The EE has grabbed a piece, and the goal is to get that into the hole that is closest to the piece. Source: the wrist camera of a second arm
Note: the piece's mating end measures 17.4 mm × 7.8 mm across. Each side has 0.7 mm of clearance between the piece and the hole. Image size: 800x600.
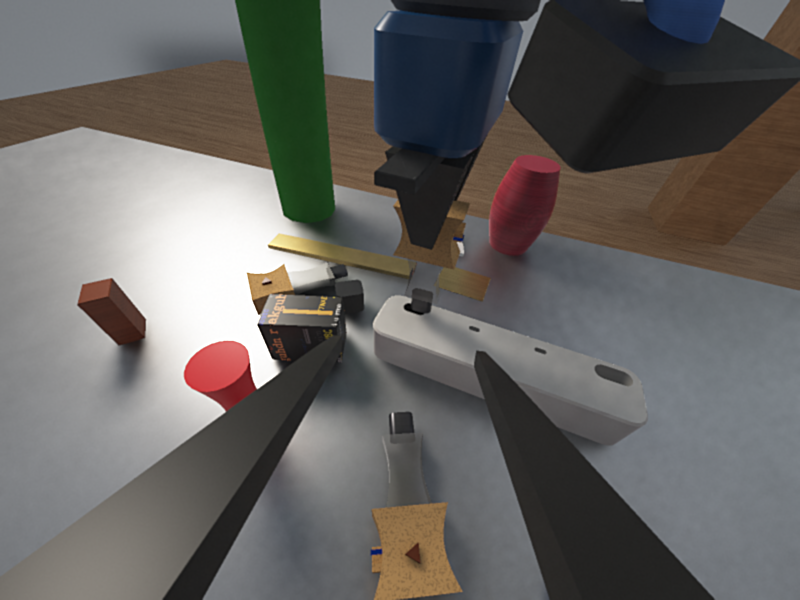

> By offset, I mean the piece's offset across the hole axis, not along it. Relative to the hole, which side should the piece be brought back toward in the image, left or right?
Left

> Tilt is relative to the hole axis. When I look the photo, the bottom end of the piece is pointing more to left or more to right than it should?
right

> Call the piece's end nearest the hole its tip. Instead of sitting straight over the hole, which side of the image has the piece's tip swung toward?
Right

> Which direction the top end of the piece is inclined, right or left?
It is inclined to the left.
